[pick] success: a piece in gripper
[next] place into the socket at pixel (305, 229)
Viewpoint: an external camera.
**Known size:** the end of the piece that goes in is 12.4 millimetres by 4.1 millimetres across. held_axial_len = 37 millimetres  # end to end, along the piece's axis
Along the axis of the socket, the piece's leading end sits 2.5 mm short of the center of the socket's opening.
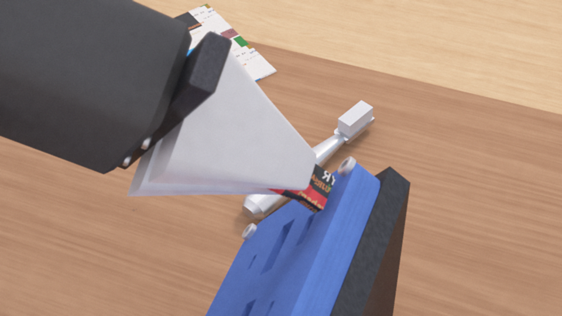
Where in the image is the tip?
[325, 195]

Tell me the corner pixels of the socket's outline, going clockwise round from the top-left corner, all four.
[309, 216], [316, 211], [302, 242], [295, 247]

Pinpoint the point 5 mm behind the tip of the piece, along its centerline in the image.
[313, 186]

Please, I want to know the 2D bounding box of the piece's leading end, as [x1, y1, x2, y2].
[316, 178, 335, 213]

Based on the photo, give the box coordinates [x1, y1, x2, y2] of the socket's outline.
[295, 211, 316, 247]

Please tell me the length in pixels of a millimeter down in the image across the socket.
3.2

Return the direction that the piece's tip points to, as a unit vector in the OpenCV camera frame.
[0.79, 0.55, 0.26]

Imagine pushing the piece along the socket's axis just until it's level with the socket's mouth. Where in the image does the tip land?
[332, 200]

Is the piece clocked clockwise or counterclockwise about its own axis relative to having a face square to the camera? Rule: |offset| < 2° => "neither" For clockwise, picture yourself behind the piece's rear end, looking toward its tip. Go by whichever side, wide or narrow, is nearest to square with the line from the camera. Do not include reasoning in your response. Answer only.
Counterclockwise

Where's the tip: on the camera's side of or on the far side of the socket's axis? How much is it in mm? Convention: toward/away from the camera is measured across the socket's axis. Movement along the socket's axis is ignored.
Camera's side, 4 mm

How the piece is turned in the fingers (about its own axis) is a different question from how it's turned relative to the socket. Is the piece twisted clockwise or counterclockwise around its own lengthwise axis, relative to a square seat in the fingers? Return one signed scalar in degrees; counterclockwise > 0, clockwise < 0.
+16.6

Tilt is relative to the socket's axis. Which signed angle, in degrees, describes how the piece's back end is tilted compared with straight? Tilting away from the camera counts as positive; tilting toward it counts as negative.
-2.5°

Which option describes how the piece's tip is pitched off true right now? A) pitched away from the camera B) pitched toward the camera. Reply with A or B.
A

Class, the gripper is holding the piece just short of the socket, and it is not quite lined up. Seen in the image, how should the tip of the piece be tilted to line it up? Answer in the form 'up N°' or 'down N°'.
down 2.6°
